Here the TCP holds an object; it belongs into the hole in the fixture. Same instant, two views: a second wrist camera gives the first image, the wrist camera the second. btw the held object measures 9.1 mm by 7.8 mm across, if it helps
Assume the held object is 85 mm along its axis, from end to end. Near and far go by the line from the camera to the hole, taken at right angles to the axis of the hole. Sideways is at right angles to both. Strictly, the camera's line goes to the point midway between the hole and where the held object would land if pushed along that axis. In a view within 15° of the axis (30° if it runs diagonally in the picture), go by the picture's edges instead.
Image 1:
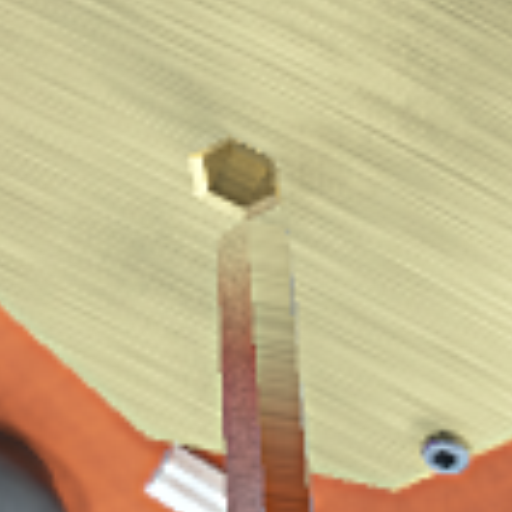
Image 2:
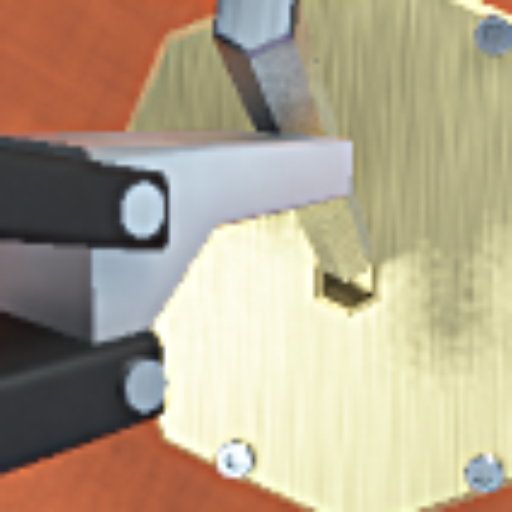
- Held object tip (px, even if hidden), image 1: [254, 243]
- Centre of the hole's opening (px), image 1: [235, 180]
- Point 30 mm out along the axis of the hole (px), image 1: [142, 339]
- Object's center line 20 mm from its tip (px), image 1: [262, 383]
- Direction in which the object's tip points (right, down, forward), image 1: [-0.06, -0.84, 0.54]
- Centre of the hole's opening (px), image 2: [346, 282]
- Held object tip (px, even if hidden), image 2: [346, 255]
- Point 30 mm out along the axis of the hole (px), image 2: [314, 312]
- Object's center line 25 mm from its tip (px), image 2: [327, 208]
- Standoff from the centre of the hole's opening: 7.6 mm
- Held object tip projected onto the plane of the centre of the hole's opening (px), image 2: [353, 250]
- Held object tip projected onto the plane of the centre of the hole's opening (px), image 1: [273, 207]
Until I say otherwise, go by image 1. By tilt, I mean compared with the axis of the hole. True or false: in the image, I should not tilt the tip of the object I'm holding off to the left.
True
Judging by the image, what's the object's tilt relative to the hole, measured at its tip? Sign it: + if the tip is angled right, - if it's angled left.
-22°
